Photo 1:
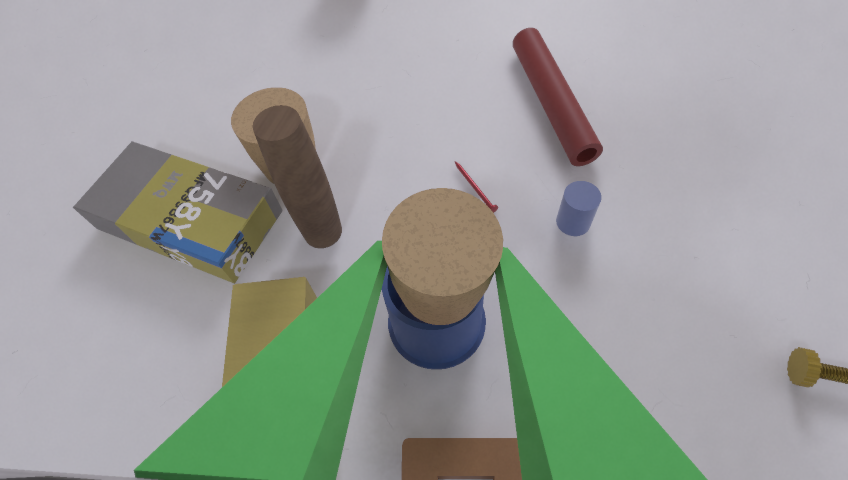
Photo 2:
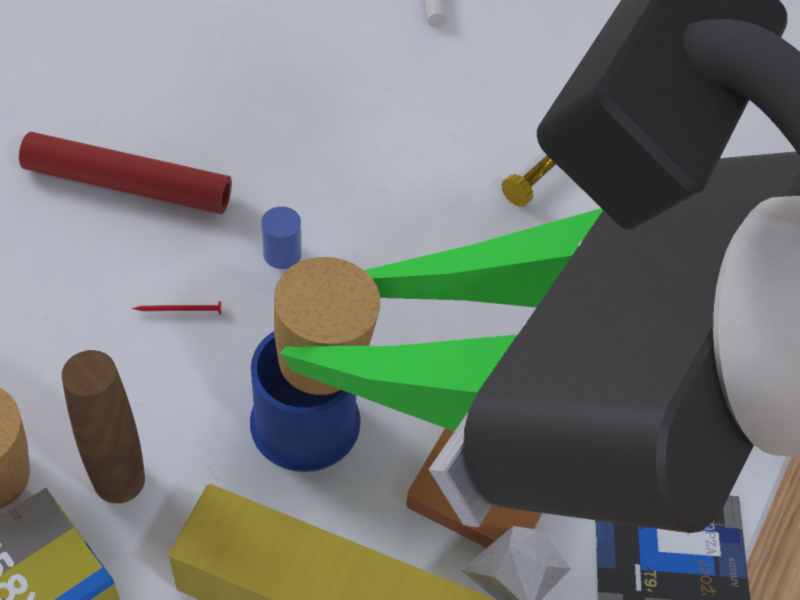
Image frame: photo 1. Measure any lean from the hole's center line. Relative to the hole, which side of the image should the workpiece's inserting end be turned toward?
Right

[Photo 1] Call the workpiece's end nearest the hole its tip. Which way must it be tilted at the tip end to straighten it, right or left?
right

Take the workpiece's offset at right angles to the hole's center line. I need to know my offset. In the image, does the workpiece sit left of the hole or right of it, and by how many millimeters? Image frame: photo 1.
Right of it, 2 mm

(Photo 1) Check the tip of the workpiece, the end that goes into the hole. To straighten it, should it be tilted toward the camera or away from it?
Toward the camera

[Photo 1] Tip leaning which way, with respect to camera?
Away from the camera.

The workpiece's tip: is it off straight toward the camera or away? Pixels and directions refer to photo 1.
Away, by 4°.

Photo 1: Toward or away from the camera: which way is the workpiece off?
Toward the camera

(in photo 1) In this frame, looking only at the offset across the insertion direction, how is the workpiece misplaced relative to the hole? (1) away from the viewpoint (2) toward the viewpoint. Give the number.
2
